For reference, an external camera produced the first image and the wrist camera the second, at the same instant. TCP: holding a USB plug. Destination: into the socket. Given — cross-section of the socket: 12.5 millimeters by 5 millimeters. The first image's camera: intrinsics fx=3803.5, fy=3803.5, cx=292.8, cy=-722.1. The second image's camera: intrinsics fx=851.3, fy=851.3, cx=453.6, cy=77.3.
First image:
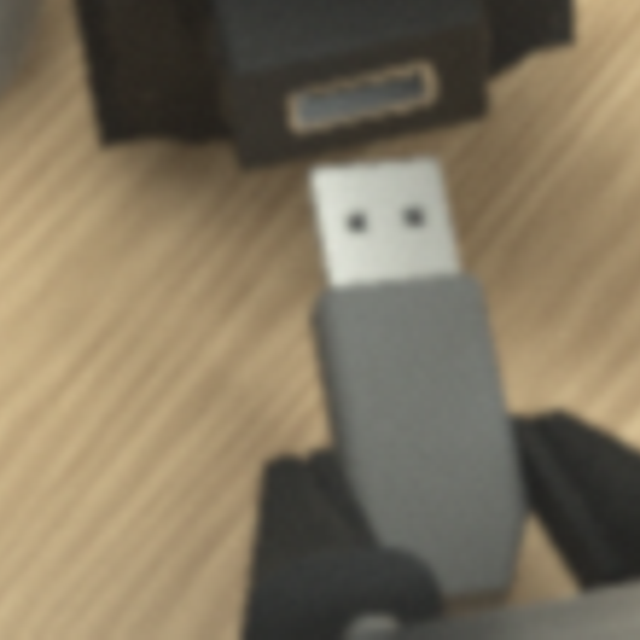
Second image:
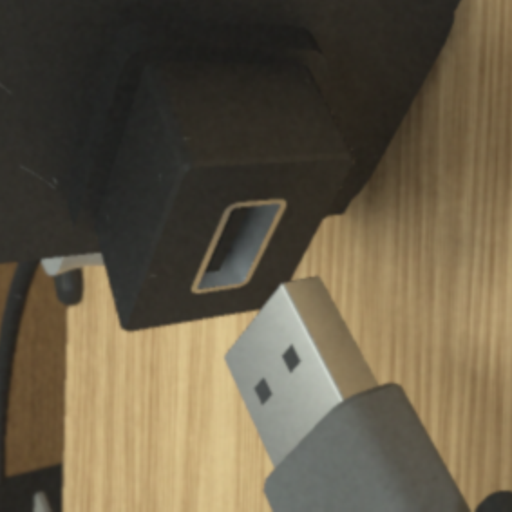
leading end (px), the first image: (371, 173)
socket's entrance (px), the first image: (361, 97)
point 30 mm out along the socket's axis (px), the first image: (438, 379)
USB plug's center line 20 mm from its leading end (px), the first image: (410, 379)
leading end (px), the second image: (270, 315)
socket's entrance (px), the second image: (237, 247)
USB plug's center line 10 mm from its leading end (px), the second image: (318, 412)
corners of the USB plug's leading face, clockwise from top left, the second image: (281, 281), (320, 273), (260, 346), (221, 356)
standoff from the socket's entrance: 7.5 mm
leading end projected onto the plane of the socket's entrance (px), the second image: (245, 251)
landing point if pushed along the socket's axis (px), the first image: (352, 106)
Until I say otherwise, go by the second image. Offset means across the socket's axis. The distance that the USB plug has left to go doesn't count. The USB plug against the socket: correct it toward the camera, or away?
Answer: toward the camera
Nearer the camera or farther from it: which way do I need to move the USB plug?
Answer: Nearer the camera.
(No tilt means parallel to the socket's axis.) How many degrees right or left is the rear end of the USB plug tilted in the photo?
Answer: 5.0° right.
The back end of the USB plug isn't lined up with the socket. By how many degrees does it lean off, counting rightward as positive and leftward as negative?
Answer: +5.0°
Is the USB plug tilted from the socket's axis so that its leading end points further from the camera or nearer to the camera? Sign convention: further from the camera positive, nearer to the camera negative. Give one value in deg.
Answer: -6.6
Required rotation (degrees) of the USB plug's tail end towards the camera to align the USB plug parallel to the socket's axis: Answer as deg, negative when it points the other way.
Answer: +6.6
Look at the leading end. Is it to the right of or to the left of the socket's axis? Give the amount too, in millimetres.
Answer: 0.5 mm right
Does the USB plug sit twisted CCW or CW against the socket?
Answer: It sits twisted 9.0° CW.
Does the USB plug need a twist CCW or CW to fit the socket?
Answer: It needs a 9.0° twist CCW.
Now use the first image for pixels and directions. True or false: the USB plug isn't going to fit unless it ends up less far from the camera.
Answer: True
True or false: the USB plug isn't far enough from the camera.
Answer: False
